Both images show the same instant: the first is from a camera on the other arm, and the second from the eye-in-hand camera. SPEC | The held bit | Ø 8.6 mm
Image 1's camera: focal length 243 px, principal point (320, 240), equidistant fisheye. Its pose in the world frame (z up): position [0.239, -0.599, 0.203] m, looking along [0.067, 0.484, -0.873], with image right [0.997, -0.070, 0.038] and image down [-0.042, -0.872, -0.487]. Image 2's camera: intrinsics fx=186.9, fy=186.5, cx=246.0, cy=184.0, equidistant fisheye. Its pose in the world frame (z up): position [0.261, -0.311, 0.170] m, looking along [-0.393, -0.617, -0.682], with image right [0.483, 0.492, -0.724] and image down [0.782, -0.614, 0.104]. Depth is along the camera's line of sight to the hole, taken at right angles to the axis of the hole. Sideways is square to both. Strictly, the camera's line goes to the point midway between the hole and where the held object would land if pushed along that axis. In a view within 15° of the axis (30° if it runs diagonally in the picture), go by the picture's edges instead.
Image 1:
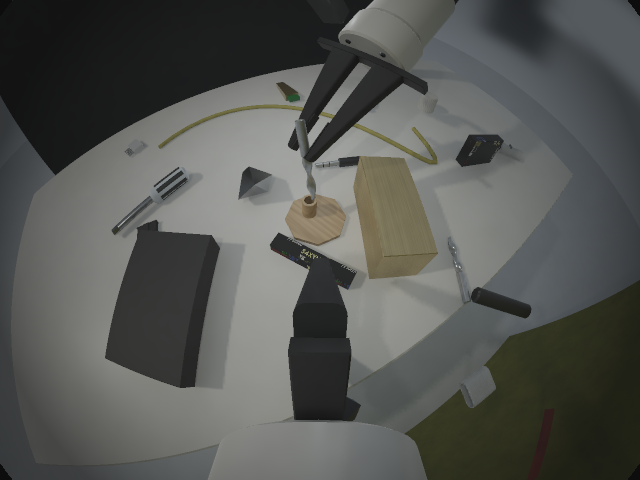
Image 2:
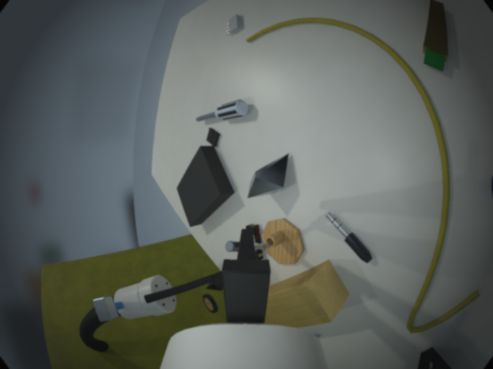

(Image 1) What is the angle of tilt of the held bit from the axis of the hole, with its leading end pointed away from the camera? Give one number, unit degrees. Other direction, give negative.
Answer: -27
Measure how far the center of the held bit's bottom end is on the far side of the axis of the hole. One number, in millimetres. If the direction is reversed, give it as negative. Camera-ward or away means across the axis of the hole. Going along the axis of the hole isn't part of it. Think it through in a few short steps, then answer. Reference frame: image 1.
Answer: Image 1: leading end at (313, 197), hole at (309, 200)
Image 2: leading end at (267, 247), hole at (269, 242)
Let g be the gap along the axis, d the offset away from image 1's camera, and s the offset to the right in image 1
s ≈ 3.7 mm
In image 1 it looks 2.0 mm out along the axis: 0.62 g + 0.78 d - 0.01 s = 2.0
In image 2 it looks 5.3 mm out along the axis: 0.71 g - 0.7 d - 0.03 s = 5.3
Solving: g = 5.7 mm, d = -1.9 mm
Answer: -1.9
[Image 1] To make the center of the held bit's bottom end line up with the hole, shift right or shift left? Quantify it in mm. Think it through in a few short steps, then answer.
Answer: Leading end at (313, 197), hole at (309, 200)
Gap along the axis ≈ 5.7 mm
Pushed straight in, it lands at (313, 201)
Its miss has a component of 4.0 px right
Scale that way ≈ 1.07 px/mm
Offset = 4.0 / 1.07 = 3.7 mm
Answer: Left, 3.7 mm
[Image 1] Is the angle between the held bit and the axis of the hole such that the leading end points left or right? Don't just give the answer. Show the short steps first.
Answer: Leading end at (313, 197)
50 mm back along its center line: (303, 144)
If it were straight, that would be at (314, 156)
The difference has a component of 11.1 px left
At about 1.27 px/mm, that's 11.1 / 1.27 = 8.7 mm
Its tail end leans asin(8.7 / 50) = 10° that way, so its leading end points right
Answer: Right
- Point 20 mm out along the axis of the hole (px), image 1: (309, 185)
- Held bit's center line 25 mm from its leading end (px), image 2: (256, 247)
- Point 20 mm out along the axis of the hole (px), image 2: (257, 248)
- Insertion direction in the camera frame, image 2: [0.72, -0.10, 0.68]
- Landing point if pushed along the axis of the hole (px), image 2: (270, 245)
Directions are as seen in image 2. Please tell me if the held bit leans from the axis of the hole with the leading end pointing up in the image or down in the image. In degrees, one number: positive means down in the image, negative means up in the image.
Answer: 11
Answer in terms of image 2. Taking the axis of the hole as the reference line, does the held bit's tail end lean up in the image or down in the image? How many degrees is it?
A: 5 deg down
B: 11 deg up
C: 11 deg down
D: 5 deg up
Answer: B
